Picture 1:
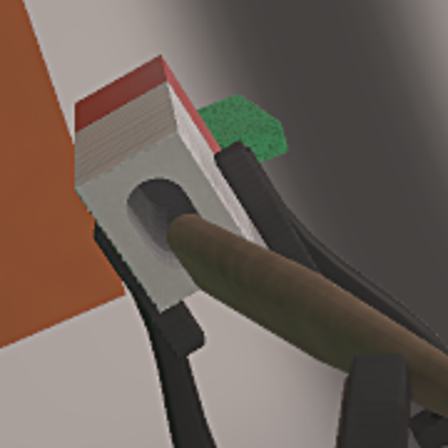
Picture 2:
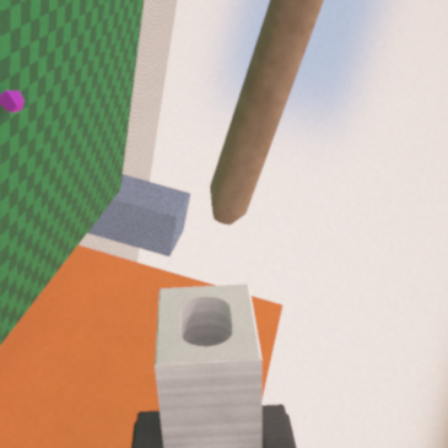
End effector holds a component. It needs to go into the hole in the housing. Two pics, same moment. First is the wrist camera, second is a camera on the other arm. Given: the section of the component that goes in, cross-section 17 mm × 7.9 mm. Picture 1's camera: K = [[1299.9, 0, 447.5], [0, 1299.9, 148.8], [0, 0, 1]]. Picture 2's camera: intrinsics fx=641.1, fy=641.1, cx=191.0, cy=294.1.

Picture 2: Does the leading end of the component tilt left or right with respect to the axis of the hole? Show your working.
Leading end at (222, 214)
30 mm back along its center line: (267, 84)
If it were straight, that would be at (217, 78)
The difference has a component of 49.7 px right
At about 4.95 px/mm, that's 49.7 / 4.95 = 10.0 mm
Its back end leans asin(10.0 / 30) = 19° that way, so its leading end points left
Answer: left

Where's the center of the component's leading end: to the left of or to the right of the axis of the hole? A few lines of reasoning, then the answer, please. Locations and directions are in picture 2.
Leading end at (222, 214), hole at (205, 320)
Gap along the axis ≈ 26.2 mm
Pushed straight in, it lands at (225, 311)
Its miss has a component of 20.2 px right
Scale that way ≈ 4.07 px/mm
Offset = 20.2 / 4.07 = 5.0 mm
Answer: right

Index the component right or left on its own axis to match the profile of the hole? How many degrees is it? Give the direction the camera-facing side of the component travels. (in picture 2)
left, 1 degree

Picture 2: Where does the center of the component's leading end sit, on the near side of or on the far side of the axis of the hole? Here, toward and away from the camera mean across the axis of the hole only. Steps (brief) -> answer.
Picture 2: leading end at (222, 214), hole at (205, 320)
Picture 1: leading end at (192, 249), hole at (169, 224)
Let g be the gap along the axis, d the offset away from picture 2's camera, and s the offset to the right in picture 2
s ≈ 5.0 mm
In picture 2 it looks 23.6 mm out along the axis: 0.83 g + 0.56 d - 0.01 s = 23.6
In picture 1 it looks 5.4 mm out along the axis: 0.38 g - 0.86 d - 0.33 s = 5.4
Solving: g = 26.2 mm, d = 3.4 mm
Answer: far side
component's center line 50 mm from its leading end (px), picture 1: (311, 313)
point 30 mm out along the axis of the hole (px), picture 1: (180, 285)
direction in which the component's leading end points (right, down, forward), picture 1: [-0.53, -0.13, 0.84]
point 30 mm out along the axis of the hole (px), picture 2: (199, 206)
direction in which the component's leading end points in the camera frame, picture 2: [-0.28, 0.82, 0.49]
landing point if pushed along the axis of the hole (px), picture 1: (182, 198)

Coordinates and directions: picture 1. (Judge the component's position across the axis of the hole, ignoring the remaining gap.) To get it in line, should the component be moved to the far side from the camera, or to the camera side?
To the far side from the camera, 5.0 mm.
